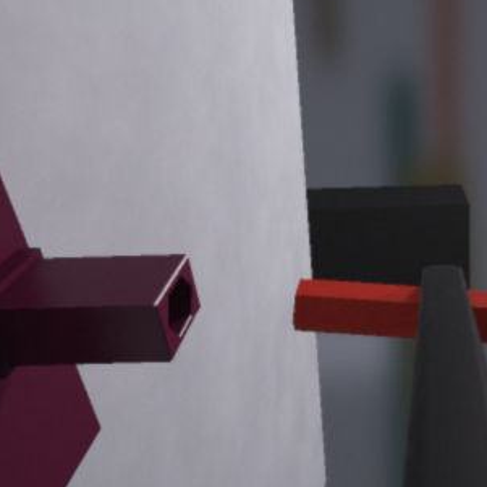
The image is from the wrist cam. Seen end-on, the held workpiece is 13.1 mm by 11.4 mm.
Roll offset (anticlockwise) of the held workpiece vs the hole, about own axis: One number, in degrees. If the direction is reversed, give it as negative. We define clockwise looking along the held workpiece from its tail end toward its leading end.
-2
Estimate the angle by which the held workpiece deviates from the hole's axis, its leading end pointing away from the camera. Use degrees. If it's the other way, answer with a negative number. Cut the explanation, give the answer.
-4
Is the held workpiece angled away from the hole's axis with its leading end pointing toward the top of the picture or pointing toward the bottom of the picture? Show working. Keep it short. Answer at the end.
Leading end at (297, 304)
30 mm back along its center line: (413, 312)
If it were straight, that would be at (414, 301)
The difference has a component of 11.2 px toward the bottom of the picture
At about 4.04 px/mm, that's 11.2 / 4.04 = 2.8 mm
Its tail end leans asin(2.8 / 30) = 5° that way, so its leading end points toward the top of the picture
Answer: Up
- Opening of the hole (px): (180, 305)
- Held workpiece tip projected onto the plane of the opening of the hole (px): (179, 307)
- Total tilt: 7°
